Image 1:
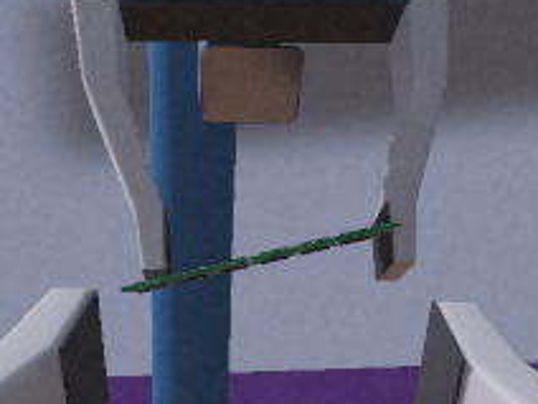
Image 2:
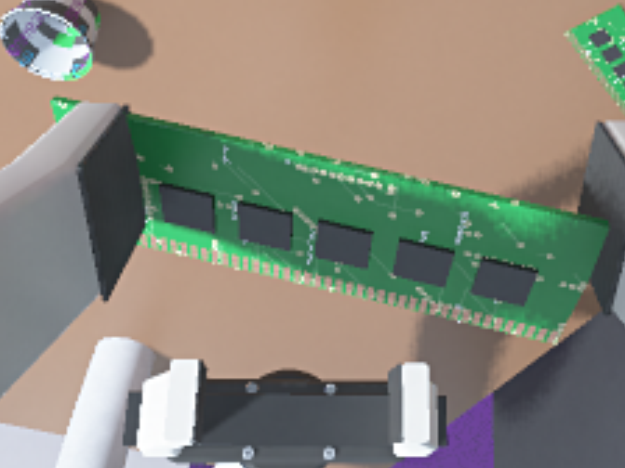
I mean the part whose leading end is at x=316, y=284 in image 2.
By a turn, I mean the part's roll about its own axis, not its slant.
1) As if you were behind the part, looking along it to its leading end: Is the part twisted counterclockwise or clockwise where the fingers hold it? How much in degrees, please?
Clockwise, 11°

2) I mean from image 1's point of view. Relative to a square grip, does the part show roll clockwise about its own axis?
No

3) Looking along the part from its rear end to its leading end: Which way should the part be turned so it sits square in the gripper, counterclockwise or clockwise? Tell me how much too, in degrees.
Counterclockwise, 11°

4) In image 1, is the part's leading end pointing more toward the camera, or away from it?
Toward

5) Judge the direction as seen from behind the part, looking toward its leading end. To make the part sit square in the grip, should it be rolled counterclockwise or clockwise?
Counterclockwise
